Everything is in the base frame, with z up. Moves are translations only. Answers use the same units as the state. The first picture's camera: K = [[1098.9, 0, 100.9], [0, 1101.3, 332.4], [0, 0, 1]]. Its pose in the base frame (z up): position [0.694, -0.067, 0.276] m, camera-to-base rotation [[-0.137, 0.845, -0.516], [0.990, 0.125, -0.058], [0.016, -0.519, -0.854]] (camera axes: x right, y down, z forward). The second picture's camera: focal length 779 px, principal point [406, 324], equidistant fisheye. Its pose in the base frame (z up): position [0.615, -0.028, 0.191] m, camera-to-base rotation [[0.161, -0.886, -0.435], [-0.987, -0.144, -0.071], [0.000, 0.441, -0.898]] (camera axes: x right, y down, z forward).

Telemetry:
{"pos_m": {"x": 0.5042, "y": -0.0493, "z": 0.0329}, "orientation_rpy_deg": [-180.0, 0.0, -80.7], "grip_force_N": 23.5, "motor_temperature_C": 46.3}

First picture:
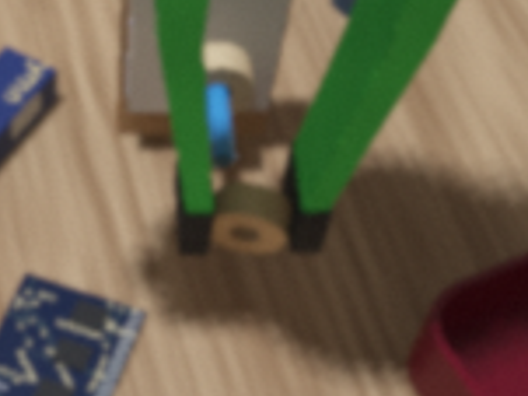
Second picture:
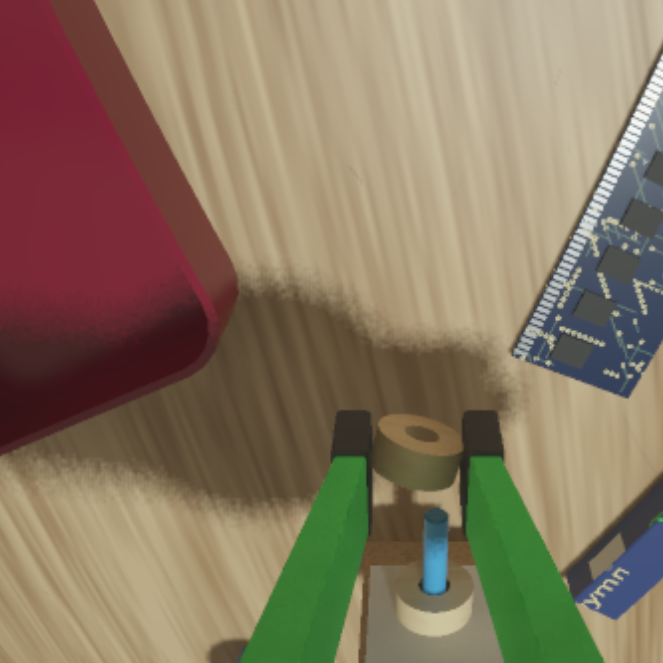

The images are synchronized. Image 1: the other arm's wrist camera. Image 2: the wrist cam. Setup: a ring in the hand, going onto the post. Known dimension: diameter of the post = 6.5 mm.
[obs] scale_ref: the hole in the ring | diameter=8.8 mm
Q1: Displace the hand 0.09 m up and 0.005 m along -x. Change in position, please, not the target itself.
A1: {"x": -0.0050, "y": 0.0000, "z": 0.0900}
